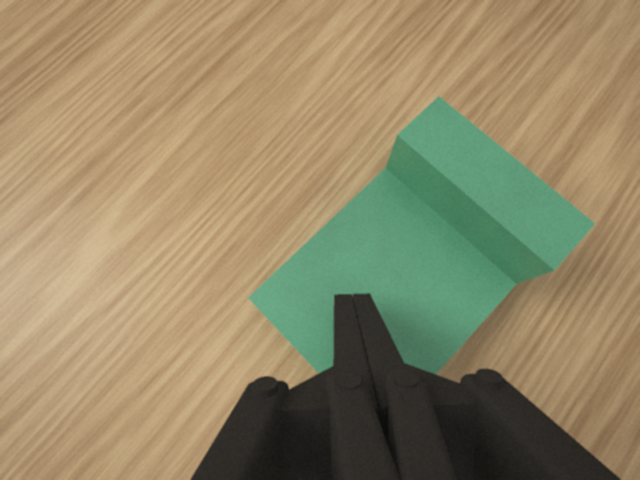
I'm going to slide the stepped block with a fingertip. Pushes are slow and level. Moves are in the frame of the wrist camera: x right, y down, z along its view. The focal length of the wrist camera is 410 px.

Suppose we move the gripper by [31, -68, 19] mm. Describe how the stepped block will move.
It slides, and turns clockwise by about 30° (seen from above).

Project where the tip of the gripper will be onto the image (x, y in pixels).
[435, 112]

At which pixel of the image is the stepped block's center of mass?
[420, 251]

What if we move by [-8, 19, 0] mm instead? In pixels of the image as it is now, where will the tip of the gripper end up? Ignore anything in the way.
[324, 382]
